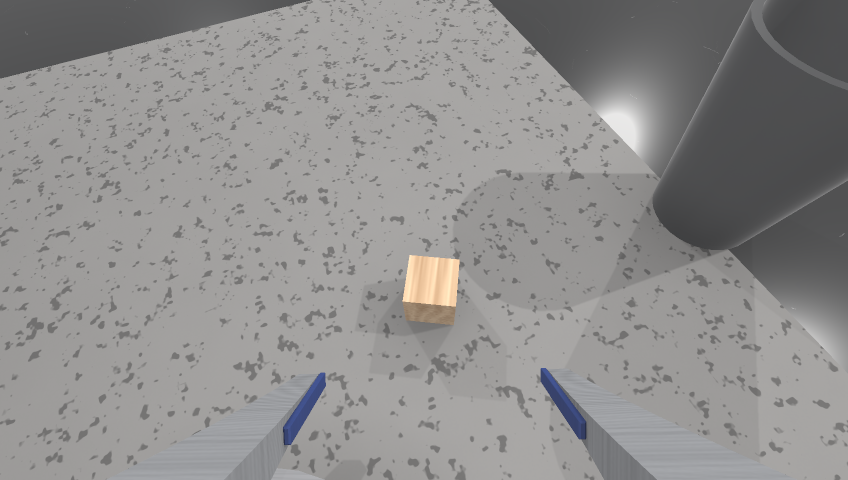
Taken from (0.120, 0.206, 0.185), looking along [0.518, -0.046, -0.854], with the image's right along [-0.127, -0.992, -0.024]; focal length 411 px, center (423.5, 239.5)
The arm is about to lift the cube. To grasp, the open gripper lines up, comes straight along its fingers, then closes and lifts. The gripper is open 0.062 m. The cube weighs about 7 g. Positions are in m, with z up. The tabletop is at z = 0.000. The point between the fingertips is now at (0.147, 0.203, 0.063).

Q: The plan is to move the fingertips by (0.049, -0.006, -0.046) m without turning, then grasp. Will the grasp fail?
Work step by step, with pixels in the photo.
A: Open fingertips: (361, 290) and (500, 287)
Their height above the table: 0.017 m
Way in: clear.
The fingers overlap it by 0.009 m from their tips.
Width at the pads: 0.023 m
Once gripped, the pads press on it about 10° from head-on.
Weight: about 7 g
Center of mass: (432, 290)
The pads can hold that.
Answer: No

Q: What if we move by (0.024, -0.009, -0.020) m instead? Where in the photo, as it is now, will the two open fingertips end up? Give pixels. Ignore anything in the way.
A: (362, 321) and (534, 317)
